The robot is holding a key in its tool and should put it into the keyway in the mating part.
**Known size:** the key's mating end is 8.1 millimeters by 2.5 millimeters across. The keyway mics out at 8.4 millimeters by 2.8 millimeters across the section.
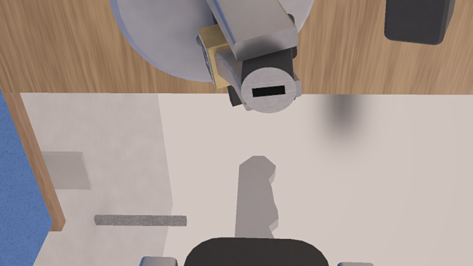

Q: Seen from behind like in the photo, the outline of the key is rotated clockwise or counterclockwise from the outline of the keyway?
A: clockwise

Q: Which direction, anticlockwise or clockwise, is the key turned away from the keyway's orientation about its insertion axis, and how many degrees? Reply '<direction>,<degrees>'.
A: clockwise,8

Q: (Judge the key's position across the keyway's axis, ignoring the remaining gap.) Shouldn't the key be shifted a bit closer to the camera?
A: Yes

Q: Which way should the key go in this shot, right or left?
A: It should go right.
